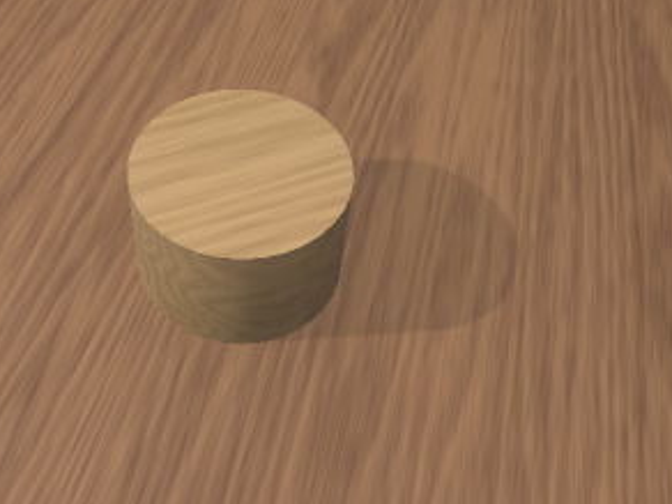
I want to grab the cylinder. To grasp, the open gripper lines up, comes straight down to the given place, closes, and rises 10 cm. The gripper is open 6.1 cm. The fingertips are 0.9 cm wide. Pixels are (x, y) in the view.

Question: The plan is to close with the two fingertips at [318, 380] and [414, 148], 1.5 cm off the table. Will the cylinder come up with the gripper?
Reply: No
